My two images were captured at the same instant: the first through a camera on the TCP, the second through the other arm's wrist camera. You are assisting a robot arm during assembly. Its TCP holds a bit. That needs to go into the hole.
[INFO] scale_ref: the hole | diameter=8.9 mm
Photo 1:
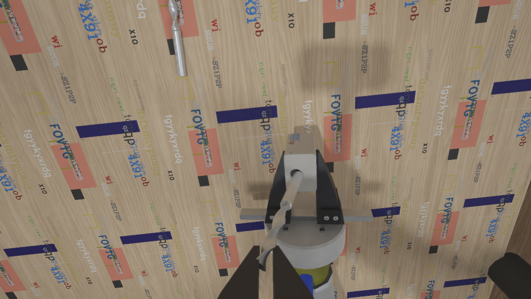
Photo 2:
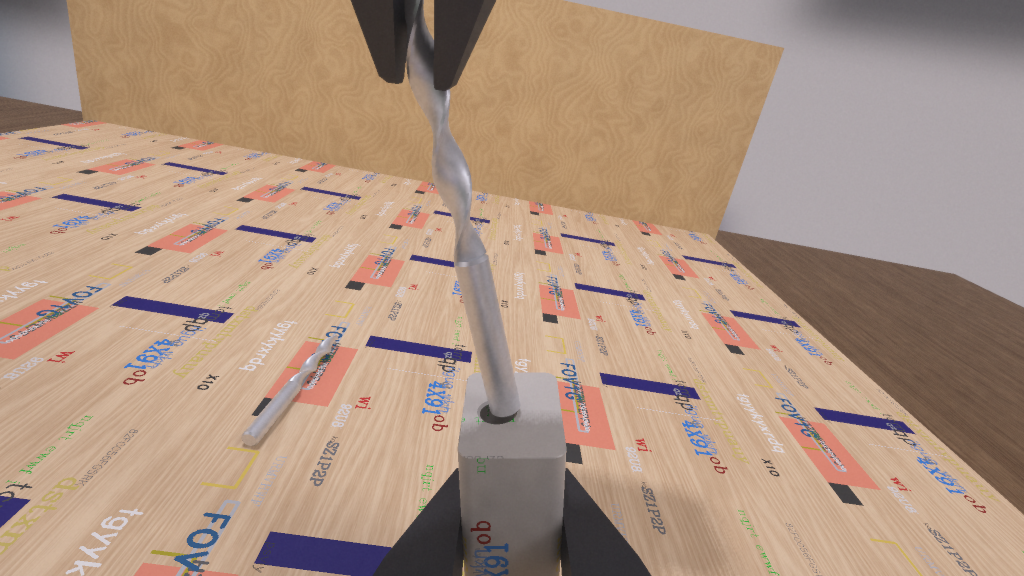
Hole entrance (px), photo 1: [295, 174]
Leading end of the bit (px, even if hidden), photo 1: [298, 175]
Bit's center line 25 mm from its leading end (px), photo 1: [291, 192]
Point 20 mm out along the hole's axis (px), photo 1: [295, 188]
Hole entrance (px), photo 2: [497, 411]
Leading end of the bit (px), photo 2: [505, 409]
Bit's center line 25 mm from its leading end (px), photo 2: [485, 322]
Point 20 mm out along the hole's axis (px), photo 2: [496, 342]
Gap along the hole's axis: 0.7 mm
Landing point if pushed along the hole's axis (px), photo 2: [505, 411]
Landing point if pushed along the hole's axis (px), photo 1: [298, 174]
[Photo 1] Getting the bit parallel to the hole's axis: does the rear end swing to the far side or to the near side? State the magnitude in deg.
1° to the near side
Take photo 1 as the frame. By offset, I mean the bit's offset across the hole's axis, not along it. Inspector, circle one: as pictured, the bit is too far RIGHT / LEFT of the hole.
Right
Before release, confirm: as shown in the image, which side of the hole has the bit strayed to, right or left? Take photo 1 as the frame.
Right
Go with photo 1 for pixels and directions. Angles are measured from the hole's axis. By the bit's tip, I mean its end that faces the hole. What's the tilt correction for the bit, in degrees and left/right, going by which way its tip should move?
11° left
